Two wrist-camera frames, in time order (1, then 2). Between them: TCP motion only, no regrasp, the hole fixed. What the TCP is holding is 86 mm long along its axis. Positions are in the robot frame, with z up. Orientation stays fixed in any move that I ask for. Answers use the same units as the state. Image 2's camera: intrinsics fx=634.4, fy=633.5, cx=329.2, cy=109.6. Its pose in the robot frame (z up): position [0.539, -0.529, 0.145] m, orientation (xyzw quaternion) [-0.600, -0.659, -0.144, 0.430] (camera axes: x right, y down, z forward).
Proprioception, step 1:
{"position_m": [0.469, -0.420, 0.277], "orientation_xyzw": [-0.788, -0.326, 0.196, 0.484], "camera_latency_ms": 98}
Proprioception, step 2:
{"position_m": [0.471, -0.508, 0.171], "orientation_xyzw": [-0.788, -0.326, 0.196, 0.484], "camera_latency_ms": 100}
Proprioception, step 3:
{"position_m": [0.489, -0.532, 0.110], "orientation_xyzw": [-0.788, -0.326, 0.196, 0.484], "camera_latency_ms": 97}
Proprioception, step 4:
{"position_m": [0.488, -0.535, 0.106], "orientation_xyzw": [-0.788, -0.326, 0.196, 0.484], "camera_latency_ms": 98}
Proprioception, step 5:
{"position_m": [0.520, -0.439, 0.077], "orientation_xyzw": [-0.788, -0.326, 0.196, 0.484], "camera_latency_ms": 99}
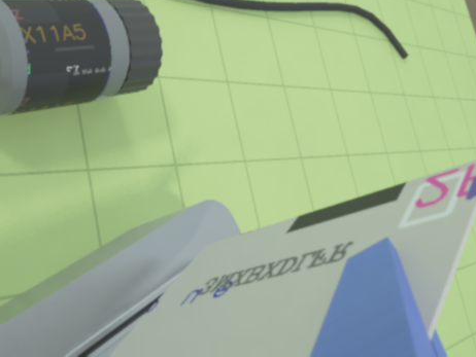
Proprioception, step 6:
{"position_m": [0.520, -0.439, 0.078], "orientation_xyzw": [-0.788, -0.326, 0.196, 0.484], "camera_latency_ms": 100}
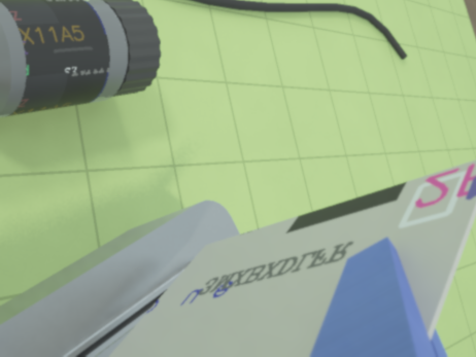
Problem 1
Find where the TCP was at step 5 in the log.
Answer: [0.520, -0.439, 0.077]

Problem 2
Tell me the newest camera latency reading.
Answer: 100 ms
